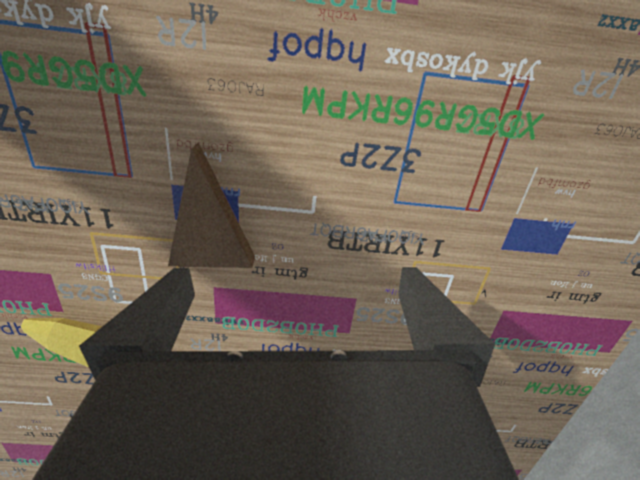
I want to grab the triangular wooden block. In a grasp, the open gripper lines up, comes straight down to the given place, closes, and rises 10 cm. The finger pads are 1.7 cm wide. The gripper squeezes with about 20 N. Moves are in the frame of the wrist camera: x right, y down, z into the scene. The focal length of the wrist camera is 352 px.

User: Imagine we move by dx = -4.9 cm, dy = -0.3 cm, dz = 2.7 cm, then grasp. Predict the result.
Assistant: The fingers miss it, and close on air.
